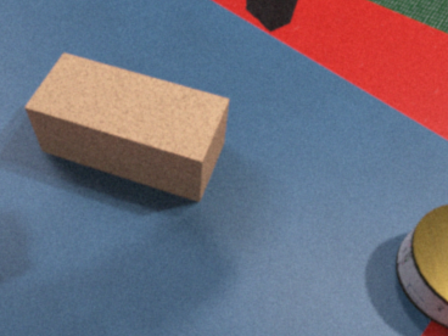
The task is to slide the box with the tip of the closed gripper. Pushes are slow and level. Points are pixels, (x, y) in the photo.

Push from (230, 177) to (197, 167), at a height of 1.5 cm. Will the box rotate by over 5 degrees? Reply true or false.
false
